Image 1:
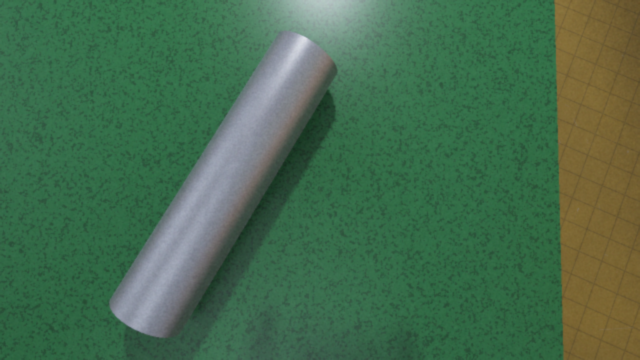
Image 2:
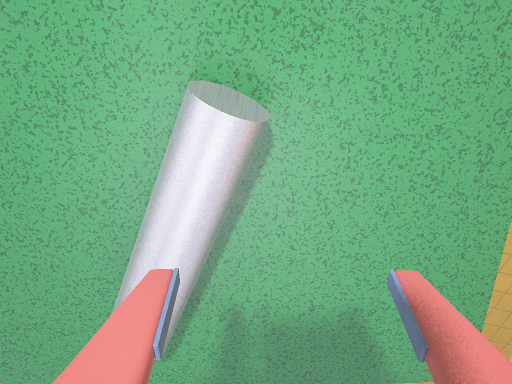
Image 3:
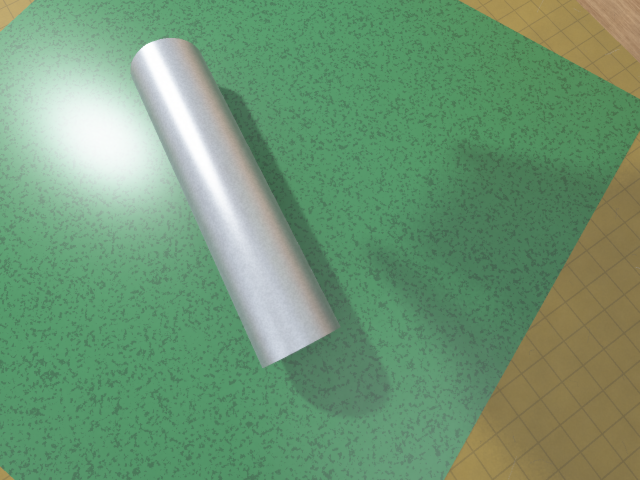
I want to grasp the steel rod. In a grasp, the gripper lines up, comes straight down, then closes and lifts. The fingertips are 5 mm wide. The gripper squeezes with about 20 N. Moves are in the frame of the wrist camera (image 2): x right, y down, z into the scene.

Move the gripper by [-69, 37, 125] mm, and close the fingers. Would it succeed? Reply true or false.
false

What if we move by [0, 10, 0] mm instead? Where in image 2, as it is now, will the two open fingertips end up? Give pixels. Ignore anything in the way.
[179, 315] and [387, 316]

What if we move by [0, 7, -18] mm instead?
[164, 323] and [414, 325]

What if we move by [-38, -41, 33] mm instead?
[87, 133] and [245, 134]

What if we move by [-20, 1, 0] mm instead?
[100, 279] and [308, 280]

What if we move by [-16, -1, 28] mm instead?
[148, 254] and [312, 255]

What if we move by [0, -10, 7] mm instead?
[184, 234] and [379, 235]

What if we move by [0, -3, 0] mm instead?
[179, 262] and [387, 264]
